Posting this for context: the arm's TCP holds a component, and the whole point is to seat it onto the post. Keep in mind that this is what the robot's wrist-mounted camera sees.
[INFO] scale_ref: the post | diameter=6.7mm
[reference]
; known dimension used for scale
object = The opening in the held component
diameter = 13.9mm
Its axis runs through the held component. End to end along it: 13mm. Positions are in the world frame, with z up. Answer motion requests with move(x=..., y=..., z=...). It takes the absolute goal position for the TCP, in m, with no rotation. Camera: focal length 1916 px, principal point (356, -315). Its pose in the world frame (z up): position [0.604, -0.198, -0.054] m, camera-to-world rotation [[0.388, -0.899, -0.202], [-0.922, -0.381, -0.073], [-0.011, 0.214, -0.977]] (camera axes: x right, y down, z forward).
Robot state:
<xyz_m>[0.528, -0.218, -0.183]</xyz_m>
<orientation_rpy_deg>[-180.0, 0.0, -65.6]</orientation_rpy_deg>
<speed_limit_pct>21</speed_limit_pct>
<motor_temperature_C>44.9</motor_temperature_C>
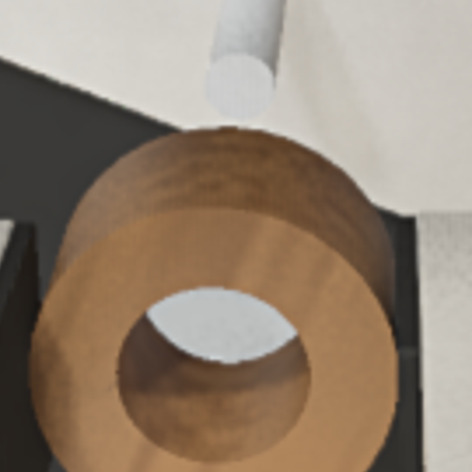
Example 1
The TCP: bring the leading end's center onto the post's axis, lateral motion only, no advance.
move(x=0.529, y=-0.216, z=-0.183)

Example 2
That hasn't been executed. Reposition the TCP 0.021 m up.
move(x=0.528, y=-0.218, z=-0.162)
